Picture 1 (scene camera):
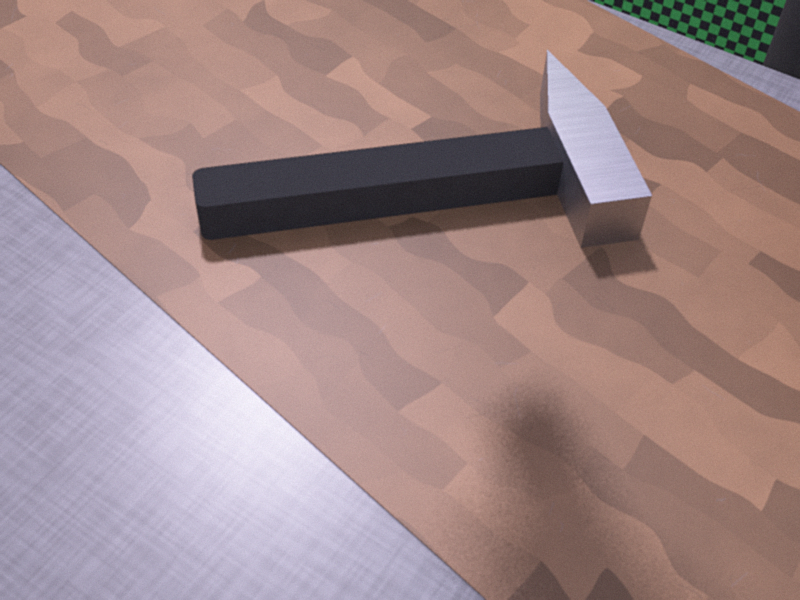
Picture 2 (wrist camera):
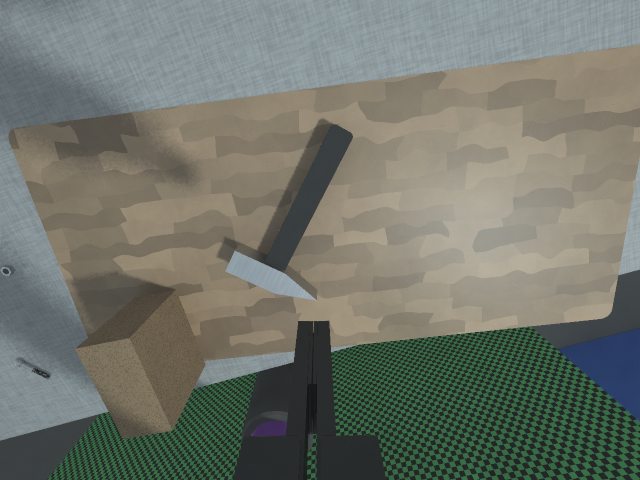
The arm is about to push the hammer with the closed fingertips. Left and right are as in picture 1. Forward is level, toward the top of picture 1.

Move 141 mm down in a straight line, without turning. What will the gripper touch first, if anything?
Nothing
